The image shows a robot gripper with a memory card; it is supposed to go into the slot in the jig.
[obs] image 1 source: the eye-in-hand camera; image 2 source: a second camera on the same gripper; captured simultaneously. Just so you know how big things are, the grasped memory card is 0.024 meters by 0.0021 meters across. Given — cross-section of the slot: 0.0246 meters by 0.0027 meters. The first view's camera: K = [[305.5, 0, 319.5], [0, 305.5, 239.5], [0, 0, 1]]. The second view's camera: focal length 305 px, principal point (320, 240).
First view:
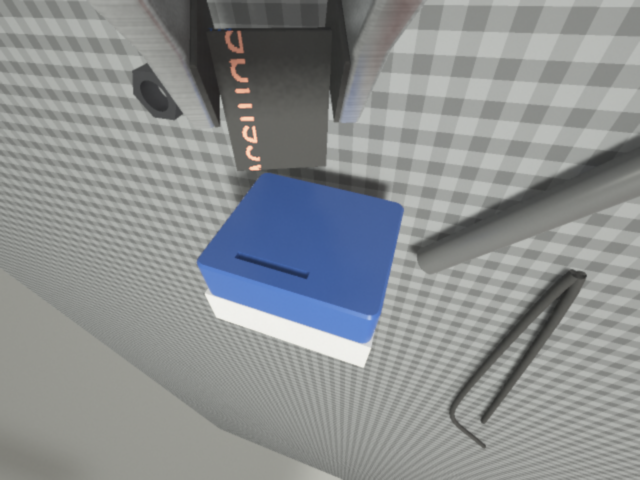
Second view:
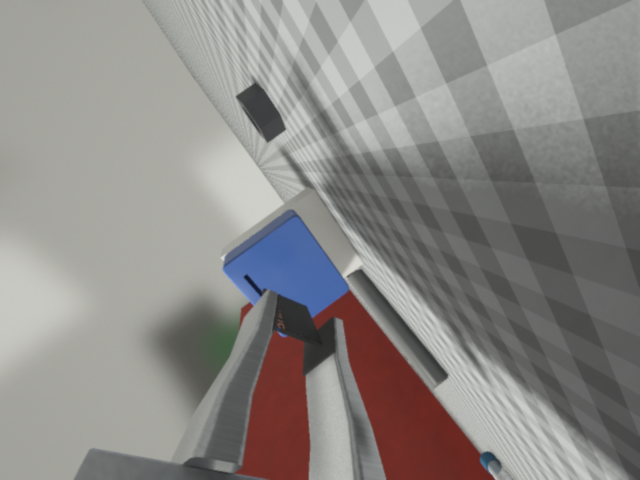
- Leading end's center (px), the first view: (282, 166)
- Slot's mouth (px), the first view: (271, 265)
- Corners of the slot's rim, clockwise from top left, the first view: (238, 251), (309, 272), (306, 279), (234, 257)
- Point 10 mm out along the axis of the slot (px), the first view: (268, 244)
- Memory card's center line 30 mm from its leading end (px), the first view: (271, 40)
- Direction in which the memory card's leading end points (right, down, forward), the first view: [-0.02, 0.65, 0.76]
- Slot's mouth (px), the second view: (258, 290)
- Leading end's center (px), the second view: (284, 298)
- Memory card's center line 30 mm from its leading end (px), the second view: (295, 333)
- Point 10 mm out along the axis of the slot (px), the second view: (259, 298)
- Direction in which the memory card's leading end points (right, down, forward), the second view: [-0.25, -0.28, 0.93]
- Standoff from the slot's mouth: 27.7 mm
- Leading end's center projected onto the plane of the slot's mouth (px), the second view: (278, 276)
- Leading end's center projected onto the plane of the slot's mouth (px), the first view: (288, 234)
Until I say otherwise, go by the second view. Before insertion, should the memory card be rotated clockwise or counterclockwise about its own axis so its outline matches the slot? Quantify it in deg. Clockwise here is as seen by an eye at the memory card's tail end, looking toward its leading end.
Clockwise, 25°
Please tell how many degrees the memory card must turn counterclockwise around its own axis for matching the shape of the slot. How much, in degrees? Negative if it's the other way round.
-25
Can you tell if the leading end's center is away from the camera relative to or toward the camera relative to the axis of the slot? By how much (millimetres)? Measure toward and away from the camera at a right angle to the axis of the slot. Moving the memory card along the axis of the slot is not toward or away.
Toward, 5.9 mm
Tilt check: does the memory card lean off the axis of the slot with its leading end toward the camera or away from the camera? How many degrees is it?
0°
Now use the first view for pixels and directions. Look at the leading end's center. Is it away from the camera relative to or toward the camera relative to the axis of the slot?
Away
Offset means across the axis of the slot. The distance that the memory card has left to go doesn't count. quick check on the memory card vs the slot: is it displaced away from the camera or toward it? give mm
away from the camera, 12.0 mm
